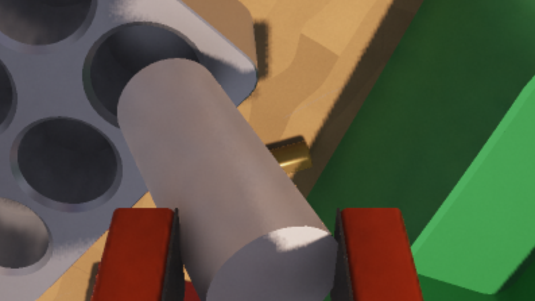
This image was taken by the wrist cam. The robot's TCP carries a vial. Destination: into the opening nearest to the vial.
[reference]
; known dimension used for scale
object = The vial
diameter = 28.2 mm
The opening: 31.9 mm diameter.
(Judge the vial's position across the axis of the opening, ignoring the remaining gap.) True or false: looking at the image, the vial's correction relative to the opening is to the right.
False
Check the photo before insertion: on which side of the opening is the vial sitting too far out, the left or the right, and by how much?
The right, 7.3 mm
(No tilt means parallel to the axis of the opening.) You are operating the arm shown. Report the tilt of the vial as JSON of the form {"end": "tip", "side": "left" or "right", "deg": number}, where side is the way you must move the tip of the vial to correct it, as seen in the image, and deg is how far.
{"end": "tip", "side": "right", "deg": 20}
